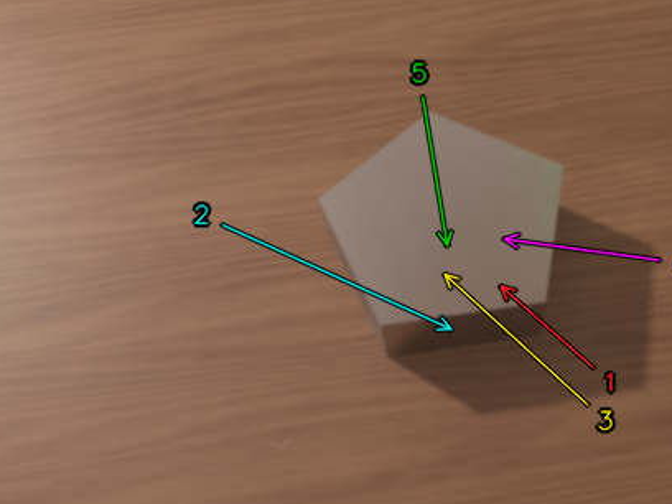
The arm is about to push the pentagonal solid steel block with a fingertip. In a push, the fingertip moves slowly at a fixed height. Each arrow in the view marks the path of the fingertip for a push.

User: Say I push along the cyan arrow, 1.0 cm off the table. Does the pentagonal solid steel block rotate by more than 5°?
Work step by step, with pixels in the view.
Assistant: The push goes from (222, 224) to (450, 329).
In the view, it goes mostly right.
The center of mass is at (448, 235).
The push's line passes below the center of mass.
Pushing right, below the center of mass, turns it counterclockwise.
Answer: Yes
